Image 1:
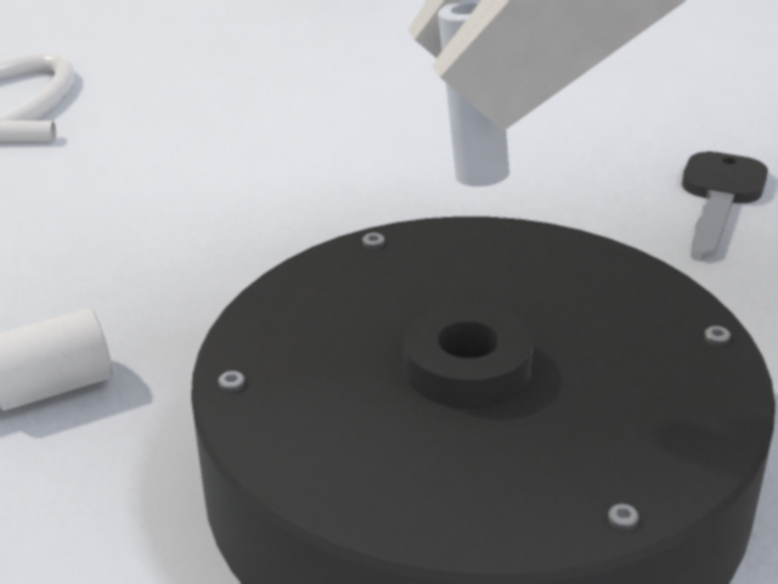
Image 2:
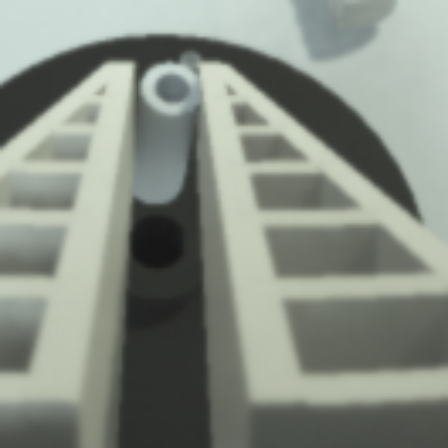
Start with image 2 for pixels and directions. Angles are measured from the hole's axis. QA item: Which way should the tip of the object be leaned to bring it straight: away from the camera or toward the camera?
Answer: The tip should be leaned 5° away from the camera.
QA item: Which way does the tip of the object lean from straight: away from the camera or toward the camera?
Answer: The tip leans 5° toward the camera.
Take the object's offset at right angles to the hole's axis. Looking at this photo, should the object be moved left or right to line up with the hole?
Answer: It should be moved right.
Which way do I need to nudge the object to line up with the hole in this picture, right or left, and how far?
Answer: Right, 0.9 mm
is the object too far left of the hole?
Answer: yes
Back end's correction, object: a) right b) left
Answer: b
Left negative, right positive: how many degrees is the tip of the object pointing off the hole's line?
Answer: -4°
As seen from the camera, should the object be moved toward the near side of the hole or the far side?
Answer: far
